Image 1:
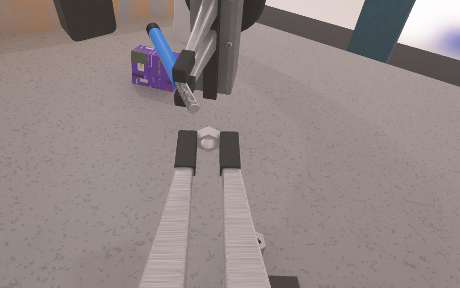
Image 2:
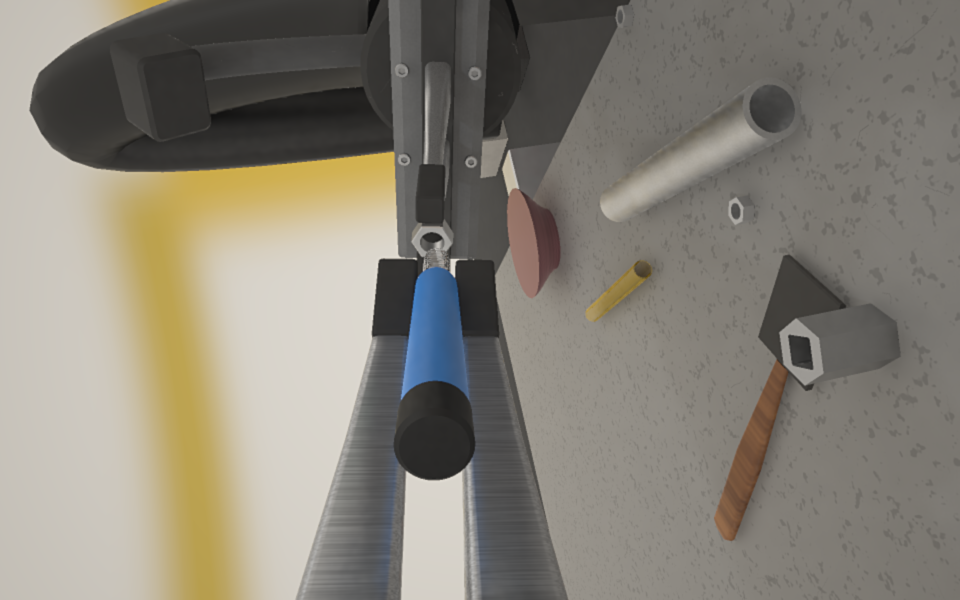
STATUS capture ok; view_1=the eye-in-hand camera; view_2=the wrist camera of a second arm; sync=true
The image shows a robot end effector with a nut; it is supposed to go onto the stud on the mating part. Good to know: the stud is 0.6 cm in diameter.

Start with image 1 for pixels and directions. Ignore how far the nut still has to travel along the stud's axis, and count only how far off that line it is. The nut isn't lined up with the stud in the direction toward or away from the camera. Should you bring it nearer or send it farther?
Farther
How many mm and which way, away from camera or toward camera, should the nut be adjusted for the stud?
1.2 mm away from the camera.
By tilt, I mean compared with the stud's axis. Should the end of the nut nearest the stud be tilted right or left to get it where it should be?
left
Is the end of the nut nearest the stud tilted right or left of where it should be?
right
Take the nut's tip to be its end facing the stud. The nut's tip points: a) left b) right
b
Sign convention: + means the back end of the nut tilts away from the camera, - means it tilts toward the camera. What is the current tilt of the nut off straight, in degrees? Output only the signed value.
-6.2
